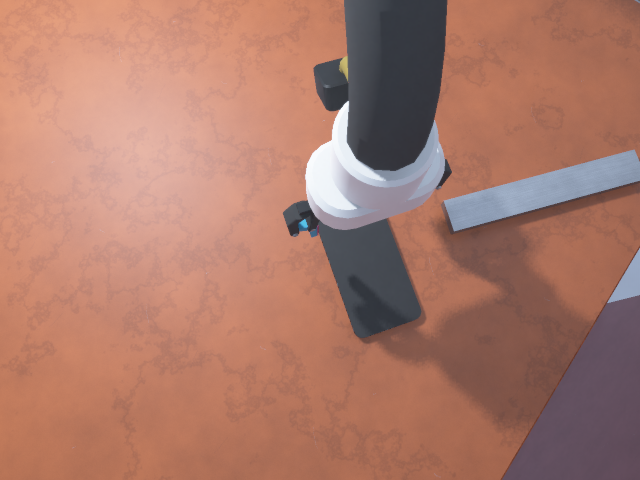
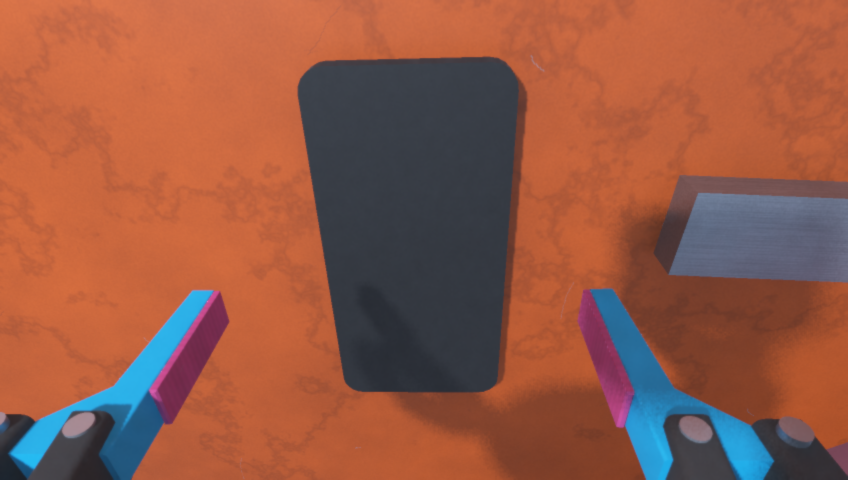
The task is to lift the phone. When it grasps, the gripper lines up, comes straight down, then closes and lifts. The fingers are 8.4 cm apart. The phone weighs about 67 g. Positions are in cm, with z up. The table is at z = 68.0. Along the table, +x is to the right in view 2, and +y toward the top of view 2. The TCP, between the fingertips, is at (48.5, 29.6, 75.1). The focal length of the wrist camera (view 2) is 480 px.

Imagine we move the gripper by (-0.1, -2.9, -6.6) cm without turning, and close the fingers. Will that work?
Yes.
